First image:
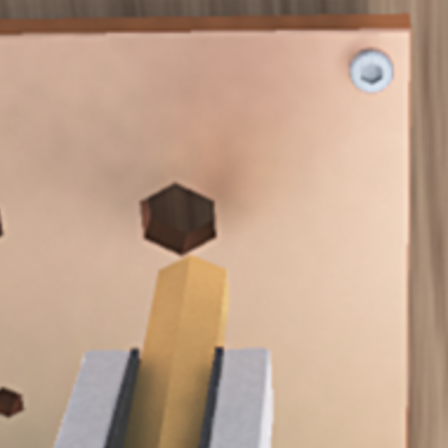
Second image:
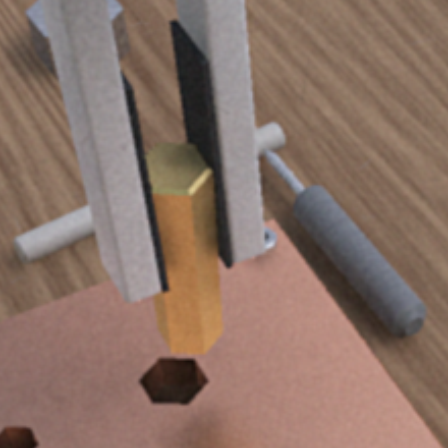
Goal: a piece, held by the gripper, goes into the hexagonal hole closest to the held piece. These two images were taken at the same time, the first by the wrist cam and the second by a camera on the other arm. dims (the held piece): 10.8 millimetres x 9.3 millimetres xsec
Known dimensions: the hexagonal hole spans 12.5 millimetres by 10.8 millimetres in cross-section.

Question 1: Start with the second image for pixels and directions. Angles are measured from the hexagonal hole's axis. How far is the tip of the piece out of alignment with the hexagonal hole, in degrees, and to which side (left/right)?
2.2 degrees, left

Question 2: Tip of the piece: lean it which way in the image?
Right

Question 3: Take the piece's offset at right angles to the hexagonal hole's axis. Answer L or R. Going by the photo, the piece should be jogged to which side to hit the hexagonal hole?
L

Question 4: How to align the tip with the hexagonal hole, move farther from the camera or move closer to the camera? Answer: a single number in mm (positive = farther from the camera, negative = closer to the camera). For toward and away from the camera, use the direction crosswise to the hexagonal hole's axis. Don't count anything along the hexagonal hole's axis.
2

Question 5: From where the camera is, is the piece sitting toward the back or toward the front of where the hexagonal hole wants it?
front

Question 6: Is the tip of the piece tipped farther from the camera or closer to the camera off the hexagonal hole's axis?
Farther

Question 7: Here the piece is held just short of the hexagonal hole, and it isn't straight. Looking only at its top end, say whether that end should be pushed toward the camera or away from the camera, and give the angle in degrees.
Away from the camera, 7.7°
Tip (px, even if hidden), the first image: (194, 282)
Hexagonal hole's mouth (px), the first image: (178, 219)
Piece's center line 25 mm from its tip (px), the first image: (173, 417)
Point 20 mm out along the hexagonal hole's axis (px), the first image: (159, 294)
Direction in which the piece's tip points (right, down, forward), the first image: [-0.01, -0.55, 0.83]
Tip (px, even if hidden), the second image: (190, 332)
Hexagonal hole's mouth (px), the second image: (173, 380)
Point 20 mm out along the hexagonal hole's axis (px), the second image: (156, 293)
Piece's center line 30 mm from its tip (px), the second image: (176, 197)
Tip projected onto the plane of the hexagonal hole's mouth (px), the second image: (199, 384)
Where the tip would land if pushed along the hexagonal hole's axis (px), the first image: (204, 237)
